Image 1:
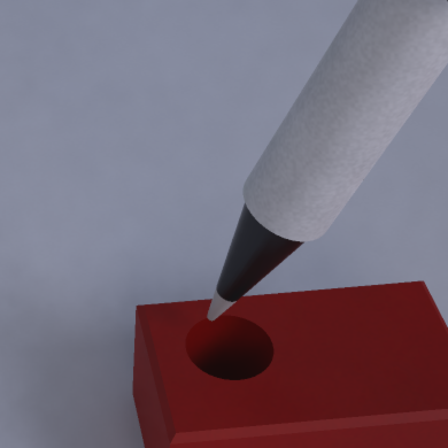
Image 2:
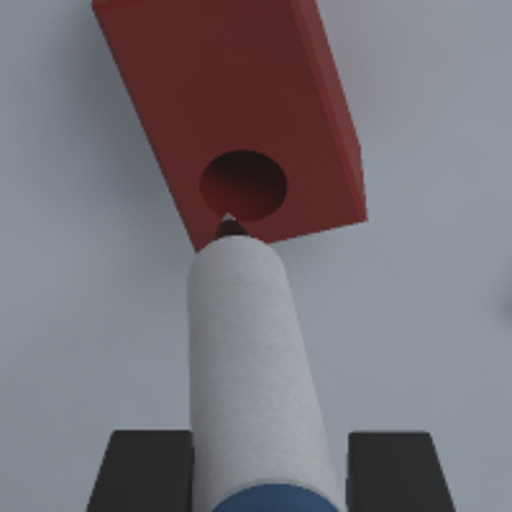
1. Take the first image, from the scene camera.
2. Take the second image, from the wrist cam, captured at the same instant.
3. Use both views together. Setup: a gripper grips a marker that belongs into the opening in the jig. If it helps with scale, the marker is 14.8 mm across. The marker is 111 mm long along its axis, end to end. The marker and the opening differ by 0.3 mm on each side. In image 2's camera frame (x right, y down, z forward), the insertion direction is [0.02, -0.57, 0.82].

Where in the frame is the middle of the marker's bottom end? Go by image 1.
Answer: [210, 317]
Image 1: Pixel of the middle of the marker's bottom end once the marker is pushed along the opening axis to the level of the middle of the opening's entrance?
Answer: [209, 333]
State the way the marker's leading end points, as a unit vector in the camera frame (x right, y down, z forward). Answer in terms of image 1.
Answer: [-0.26, 0.68, 0.68]
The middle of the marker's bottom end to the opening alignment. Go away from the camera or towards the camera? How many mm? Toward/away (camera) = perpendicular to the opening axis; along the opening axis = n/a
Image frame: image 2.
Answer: towards, 4 mm
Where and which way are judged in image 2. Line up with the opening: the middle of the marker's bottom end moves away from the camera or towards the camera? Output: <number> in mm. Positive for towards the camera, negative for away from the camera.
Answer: 4
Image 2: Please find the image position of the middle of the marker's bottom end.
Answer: [228, 217]
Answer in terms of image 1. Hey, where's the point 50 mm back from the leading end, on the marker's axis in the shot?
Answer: [338, 126]
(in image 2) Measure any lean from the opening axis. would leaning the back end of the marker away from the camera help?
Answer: yes
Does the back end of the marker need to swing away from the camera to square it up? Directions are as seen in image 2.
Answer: Yes
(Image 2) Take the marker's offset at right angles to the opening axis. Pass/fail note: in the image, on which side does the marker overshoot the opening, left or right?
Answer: Left
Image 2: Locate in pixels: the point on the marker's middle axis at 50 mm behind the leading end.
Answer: [243, 333]
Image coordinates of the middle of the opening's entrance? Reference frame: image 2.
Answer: [243, 186]
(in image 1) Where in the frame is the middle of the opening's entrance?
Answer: [229, 346]
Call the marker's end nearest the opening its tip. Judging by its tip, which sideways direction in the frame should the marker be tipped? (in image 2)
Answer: Right
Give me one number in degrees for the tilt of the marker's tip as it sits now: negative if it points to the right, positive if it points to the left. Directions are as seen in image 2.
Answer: +4°
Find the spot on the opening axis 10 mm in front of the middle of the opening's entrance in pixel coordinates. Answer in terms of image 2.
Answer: [242, 221]
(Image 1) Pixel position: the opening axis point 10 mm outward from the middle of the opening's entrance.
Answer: [233, 306]
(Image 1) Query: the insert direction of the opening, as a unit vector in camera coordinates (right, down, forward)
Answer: [0.04, 0.81, 0.59]
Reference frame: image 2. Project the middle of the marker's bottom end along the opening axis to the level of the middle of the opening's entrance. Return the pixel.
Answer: [228, 203]
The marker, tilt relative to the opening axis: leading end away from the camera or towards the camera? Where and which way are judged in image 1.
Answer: away
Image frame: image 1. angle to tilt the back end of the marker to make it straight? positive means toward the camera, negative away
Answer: -5°
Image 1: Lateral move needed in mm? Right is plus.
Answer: 4 mm
